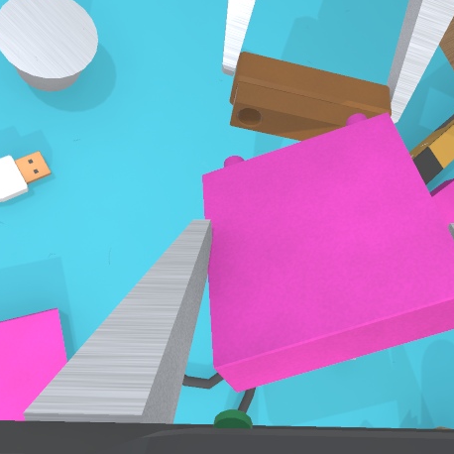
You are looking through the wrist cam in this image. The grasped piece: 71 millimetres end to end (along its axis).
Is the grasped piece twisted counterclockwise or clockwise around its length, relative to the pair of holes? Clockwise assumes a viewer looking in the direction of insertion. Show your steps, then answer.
Across its leading end, its midline runs from [224, 165] to [366, 117]
Matched to the pair of holes, that would run from [220, 135] to [363, 148]
So it's rolled about 30° counterclockwise
So: counterclockwise

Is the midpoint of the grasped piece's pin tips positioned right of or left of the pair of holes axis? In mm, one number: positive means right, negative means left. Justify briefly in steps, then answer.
Leading end at [294, 142], pair of holes at [309, 130]
Gap along the axis ≈ 9.0 mm
Pushed straight in, it lands at [296, 121]
Its miss has a component of 13.7 px left
Scale that way ≈ 3.03 px/mm
Offset = 13.7 / 3.03 = 4.5 mm
So: -4.5

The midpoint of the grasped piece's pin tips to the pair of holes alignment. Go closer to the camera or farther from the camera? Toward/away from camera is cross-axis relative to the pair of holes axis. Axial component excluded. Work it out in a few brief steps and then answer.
Leading end at [294, 142], pair of holes at [309, 130]
Gap along the axis ≈ 9.0 mm
Pushed straight in, it lands at [296, 121]
Its miss has a component of 8.9 px closer to the camera
Scale that way ≈ 2.07 px/mm
Offset = 8.9 / 2.07 = 4.3 mm
So: farther

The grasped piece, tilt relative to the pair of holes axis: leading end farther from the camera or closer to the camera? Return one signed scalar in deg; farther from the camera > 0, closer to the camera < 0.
10

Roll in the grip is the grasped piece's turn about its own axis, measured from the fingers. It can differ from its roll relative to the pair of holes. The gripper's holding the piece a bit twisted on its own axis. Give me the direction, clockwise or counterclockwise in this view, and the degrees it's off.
Counterclockwise, 17°

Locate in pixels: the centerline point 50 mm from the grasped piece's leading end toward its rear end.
[329, 268]

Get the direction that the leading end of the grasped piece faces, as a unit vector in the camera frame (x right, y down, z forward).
[-0.16, -0.68, 0.71]

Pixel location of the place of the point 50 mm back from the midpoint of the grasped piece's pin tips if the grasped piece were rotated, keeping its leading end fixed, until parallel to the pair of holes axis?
[283, 288]
